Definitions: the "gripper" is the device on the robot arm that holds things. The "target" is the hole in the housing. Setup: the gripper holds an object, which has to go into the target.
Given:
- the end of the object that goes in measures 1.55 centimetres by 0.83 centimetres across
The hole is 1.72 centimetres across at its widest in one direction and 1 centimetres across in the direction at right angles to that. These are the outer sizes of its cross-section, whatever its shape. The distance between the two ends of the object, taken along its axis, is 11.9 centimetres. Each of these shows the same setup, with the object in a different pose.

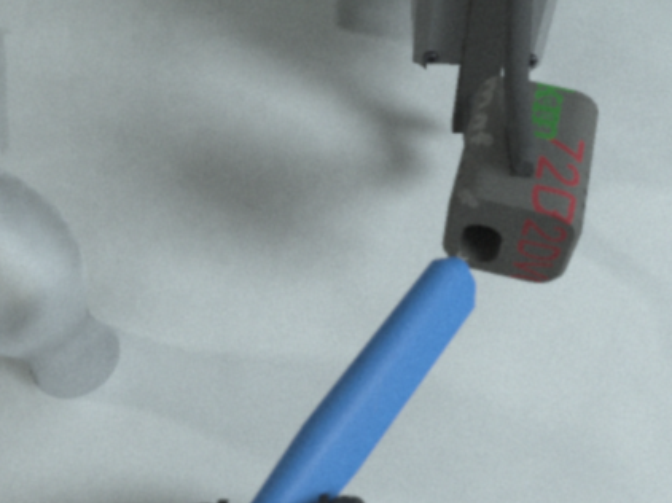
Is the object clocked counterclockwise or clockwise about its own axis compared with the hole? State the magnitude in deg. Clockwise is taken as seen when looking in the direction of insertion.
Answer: Counterclockwise, 32°

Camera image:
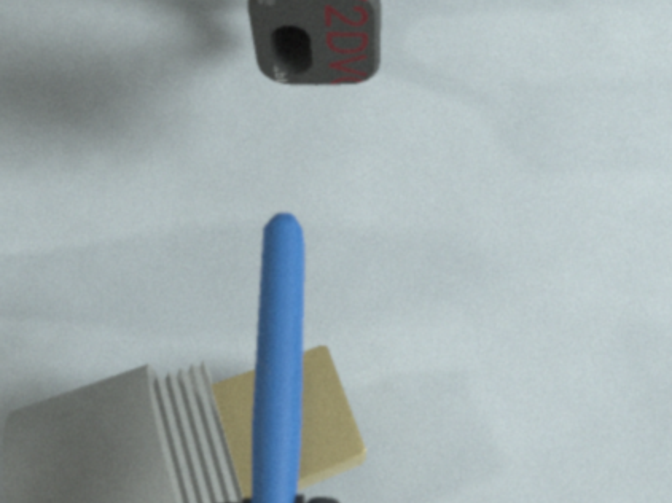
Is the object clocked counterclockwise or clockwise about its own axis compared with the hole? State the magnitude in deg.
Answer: 0°

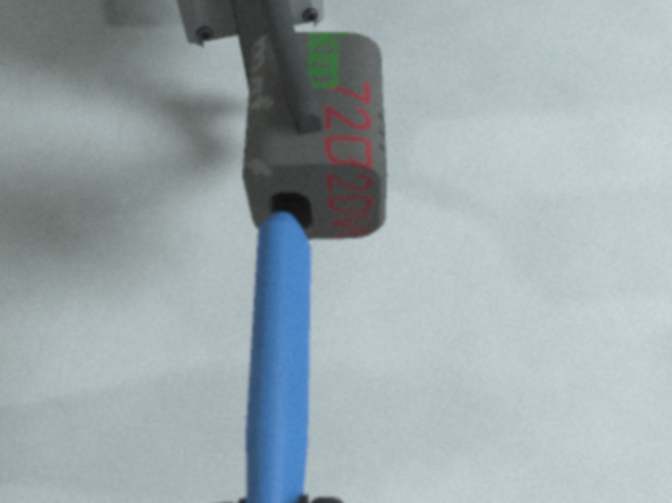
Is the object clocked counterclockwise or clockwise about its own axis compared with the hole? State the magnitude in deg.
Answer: Counterclockwise, 19°

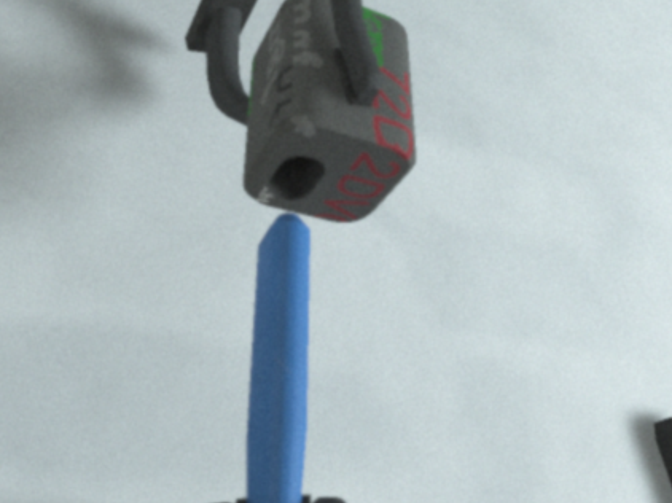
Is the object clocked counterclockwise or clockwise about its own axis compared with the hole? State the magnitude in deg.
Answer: Clockwise, 1°

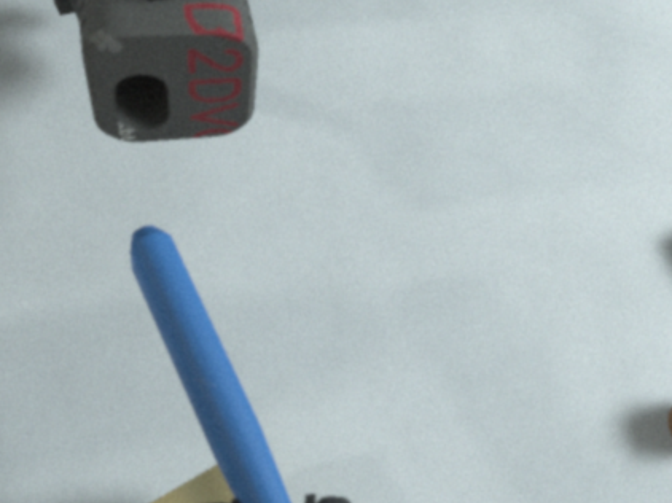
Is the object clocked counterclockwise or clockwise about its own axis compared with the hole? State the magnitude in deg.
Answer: Clockwise, 2°

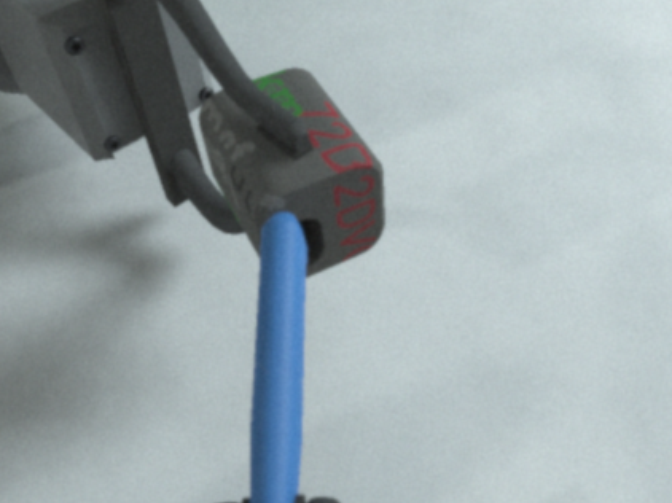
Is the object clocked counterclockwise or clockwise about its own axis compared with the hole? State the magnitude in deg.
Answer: Counterclockwise, 4°

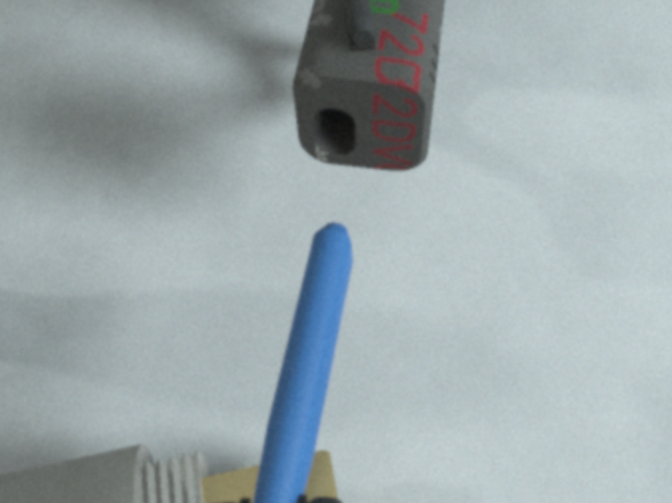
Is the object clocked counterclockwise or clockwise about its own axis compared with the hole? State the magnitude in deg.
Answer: Counterclockwise, 3°

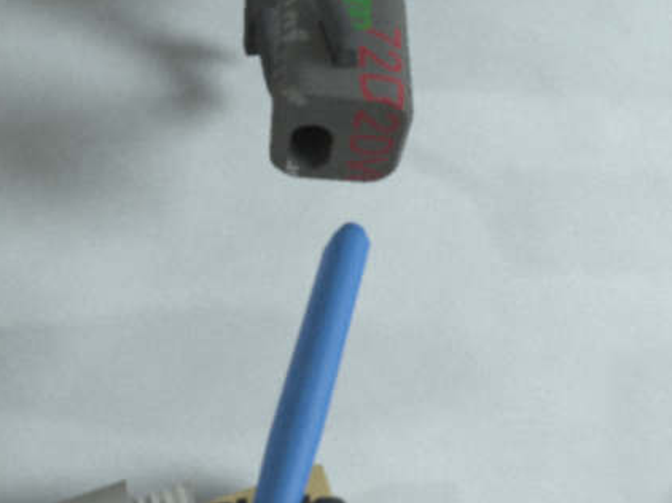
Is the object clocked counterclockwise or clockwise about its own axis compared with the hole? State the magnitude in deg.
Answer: Clockwise, 11°
